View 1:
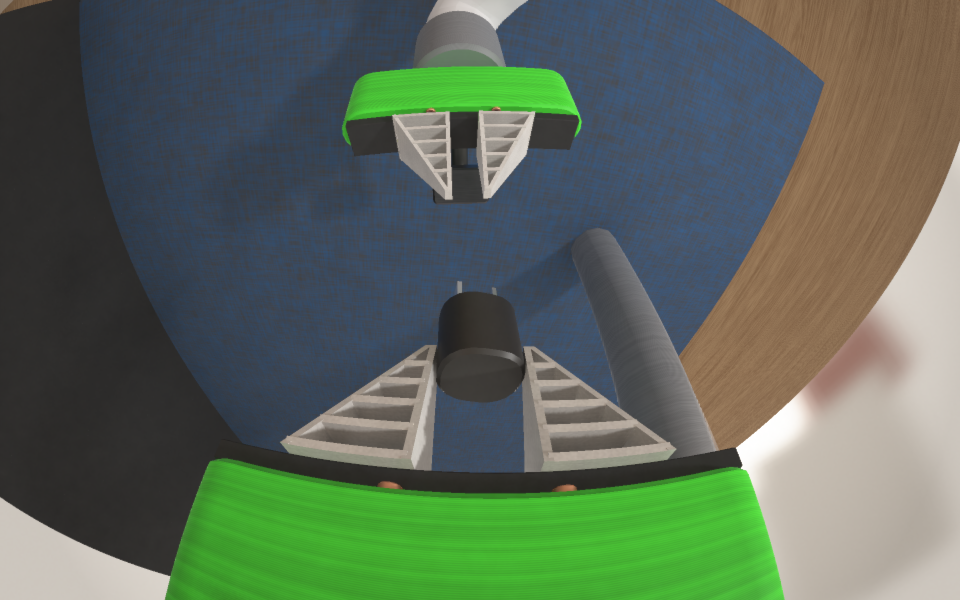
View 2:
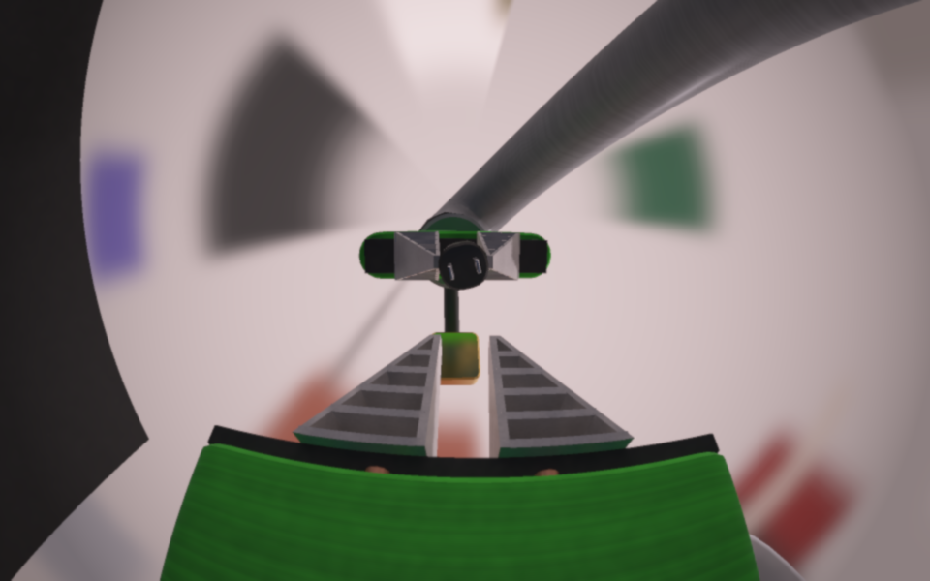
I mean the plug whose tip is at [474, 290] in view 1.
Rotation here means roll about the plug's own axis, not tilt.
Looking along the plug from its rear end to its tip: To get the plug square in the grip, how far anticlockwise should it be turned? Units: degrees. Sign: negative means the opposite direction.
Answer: 14
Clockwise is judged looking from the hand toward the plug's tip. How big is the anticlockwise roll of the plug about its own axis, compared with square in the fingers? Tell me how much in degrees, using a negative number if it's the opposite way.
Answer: -14
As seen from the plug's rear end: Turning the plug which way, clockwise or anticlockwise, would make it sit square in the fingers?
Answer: anticlockwise
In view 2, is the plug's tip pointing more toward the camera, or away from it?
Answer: toward
